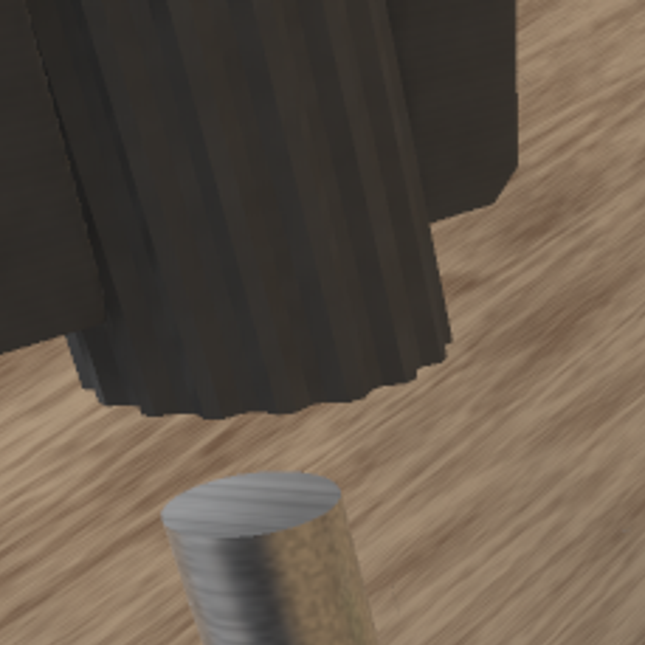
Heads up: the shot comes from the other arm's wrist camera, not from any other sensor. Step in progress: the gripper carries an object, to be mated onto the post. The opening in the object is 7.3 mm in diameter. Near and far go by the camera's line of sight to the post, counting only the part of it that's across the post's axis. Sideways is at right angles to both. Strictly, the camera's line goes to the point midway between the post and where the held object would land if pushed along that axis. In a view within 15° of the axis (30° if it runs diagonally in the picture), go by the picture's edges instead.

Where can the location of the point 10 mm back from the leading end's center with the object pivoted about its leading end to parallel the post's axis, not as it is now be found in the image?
(199, 84)

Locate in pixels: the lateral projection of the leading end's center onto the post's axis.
(219, 388)

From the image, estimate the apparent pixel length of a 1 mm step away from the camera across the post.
8.9

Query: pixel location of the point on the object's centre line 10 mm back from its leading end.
(199, 84)

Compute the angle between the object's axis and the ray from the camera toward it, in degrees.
73.7°

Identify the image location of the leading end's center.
(271, 357)

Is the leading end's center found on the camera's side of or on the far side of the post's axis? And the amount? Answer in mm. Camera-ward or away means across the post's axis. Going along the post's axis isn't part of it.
Far side, 3.1 mm

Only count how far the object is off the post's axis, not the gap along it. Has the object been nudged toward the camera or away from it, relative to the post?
Away from it

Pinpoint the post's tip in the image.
(252, 503)

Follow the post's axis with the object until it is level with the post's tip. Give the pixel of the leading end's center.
(301, 468)
